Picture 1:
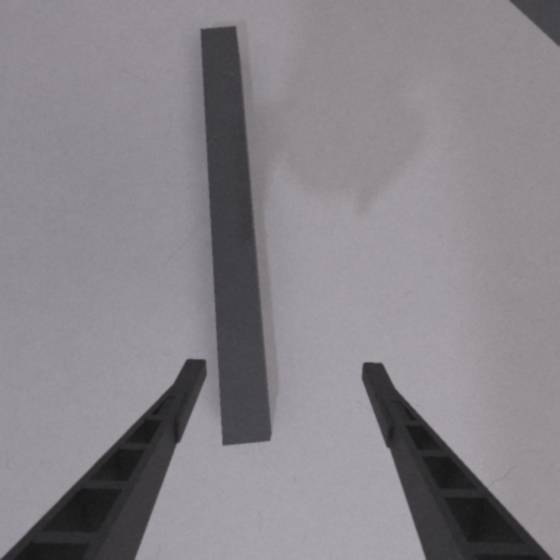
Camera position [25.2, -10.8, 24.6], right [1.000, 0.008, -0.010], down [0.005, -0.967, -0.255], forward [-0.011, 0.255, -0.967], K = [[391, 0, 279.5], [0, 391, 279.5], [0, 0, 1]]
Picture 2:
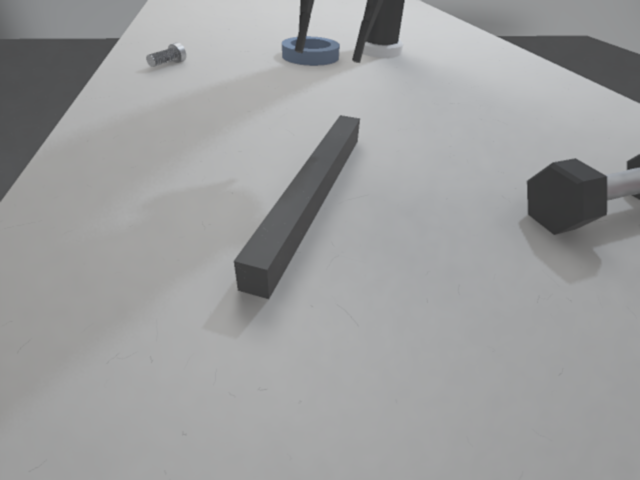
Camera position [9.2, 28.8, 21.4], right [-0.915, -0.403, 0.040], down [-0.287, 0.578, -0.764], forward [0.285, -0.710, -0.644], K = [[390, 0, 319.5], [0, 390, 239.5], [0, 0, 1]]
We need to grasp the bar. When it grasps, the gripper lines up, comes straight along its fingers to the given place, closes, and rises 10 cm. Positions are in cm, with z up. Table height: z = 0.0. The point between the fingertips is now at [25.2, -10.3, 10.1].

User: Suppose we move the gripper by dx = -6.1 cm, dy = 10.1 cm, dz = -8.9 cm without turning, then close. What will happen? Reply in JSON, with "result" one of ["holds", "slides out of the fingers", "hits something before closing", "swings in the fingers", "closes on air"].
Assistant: {"result": "hits something before closing"}

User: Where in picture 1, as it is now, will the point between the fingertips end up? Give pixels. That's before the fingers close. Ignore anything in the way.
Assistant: [191, 213]

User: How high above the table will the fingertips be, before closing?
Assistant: 1.2 cm
